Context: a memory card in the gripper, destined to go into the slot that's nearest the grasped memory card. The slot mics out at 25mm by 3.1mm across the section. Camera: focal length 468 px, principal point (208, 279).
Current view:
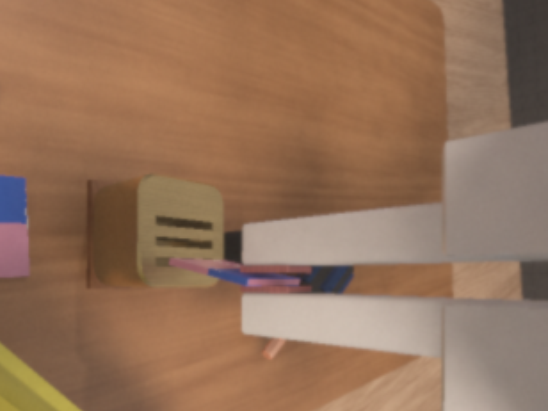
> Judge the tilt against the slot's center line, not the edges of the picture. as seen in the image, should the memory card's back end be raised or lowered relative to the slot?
it should be raised.

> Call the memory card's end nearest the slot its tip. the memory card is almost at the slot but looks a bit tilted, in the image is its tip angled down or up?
its tip is angled up.

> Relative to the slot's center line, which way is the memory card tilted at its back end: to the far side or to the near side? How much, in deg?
far side, 2°

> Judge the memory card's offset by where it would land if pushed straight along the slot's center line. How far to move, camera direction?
1.4 mm away from the camera.

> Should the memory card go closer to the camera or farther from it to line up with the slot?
Farther
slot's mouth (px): (185, 262)
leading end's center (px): (197, 262)
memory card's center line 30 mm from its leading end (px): (269, 280)
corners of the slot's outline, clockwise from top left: (155, 256), (212, 259), (212, 267), (155, 266)
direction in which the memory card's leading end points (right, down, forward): [-0.70, -0.20, 0.69]
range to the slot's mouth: 15.9 cm
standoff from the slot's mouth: 7.6 mm
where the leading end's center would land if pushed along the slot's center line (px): (182, 262)
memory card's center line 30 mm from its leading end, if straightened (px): (268, 259)
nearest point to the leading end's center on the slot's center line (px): (200, 262)
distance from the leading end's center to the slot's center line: 1.4 mm
